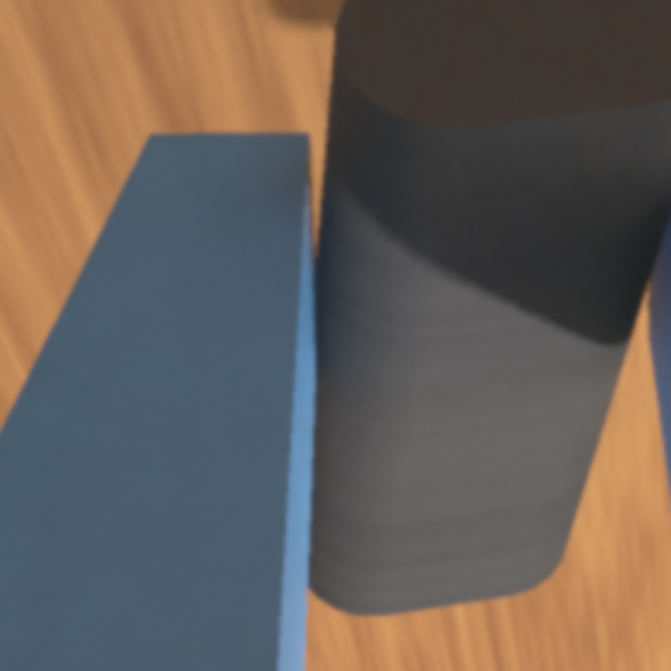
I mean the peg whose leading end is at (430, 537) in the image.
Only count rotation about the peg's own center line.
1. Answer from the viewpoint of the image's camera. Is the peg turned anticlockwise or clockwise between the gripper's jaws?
Anticlockwise
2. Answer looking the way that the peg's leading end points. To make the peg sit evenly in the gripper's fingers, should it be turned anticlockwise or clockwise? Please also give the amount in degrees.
11° clockwise
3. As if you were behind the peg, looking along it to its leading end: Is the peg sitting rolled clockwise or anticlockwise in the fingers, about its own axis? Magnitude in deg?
11° anticlockwise
